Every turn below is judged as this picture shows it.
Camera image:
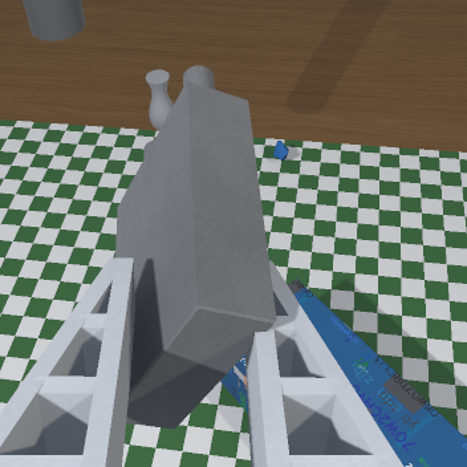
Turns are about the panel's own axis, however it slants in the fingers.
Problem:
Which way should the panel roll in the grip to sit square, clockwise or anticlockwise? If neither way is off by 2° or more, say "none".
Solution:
Anticlockwise
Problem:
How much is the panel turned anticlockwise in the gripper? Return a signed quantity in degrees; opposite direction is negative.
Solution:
-23
